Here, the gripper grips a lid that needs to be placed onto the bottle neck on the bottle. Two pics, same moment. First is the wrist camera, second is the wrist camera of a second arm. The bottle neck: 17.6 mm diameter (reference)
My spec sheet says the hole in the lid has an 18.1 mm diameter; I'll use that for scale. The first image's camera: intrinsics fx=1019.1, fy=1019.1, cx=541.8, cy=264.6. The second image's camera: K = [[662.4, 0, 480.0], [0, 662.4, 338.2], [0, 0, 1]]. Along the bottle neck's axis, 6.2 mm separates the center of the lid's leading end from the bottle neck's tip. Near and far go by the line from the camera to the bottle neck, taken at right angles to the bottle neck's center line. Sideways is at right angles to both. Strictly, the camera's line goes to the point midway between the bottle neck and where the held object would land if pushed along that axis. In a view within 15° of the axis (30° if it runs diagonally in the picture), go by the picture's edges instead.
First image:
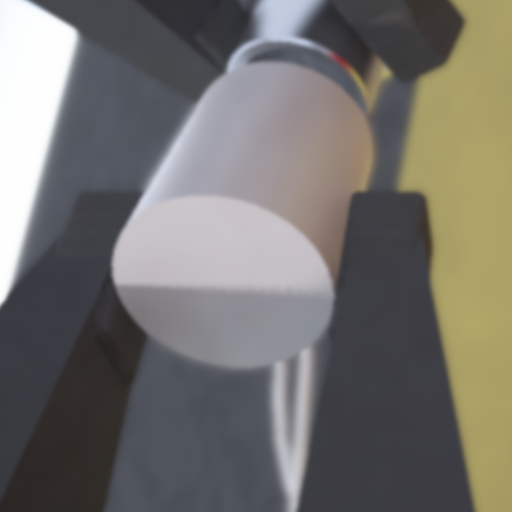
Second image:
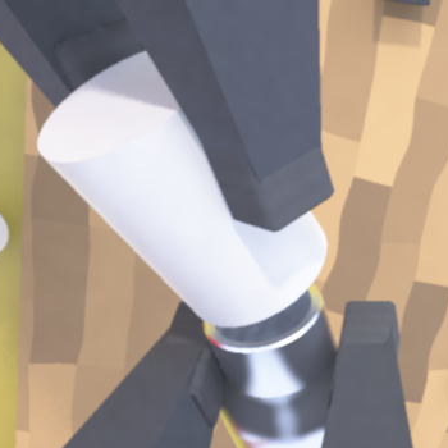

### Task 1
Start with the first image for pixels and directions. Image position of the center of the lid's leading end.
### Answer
(285, 141)
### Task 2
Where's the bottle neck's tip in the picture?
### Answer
(297, 97)
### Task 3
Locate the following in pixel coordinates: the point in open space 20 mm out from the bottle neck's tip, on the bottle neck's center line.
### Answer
(247, 216)
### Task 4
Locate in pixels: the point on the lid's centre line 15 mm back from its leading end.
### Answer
(256, 210)
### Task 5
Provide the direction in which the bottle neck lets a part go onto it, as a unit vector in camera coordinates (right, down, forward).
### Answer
[0.12, -0.76, 0.64]
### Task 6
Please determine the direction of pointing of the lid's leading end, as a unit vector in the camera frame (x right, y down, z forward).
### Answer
[0.00, -0.59, 0.81]
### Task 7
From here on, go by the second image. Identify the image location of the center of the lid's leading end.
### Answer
(260, 269)
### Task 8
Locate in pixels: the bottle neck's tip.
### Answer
(262, 308)
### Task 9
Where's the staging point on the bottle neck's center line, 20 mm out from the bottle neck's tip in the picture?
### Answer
(218, 192)
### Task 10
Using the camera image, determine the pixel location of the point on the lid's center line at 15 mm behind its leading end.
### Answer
(197, 190)
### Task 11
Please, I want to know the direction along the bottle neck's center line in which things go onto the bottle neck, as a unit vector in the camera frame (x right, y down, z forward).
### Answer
[0.05, 0.71, 0.71]
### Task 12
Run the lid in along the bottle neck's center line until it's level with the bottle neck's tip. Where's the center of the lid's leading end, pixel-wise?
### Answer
(271, 301)
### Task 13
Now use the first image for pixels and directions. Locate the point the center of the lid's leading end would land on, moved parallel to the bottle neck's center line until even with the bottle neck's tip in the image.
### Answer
(299, 107)
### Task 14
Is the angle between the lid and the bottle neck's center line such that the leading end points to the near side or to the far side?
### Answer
far side
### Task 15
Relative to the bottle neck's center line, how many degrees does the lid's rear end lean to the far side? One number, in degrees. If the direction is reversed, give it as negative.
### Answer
-15
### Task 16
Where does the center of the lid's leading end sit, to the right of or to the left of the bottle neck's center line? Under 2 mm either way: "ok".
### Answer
ok
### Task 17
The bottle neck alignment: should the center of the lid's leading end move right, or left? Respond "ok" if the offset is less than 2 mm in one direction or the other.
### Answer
ok
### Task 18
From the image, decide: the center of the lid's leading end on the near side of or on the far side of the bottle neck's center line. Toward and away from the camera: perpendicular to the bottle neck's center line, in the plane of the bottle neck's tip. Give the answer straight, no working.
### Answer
far side
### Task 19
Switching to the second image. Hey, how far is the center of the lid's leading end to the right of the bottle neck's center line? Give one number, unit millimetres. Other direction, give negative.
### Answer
1.5
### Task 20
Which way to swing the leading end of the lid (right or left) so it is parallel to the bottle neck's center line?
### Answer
left
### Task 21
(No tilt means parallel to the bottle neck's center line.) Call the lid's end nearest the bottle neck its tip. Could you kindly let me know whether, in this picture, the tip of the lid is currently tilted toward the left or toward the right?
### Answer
The tip is tilted toward the right.
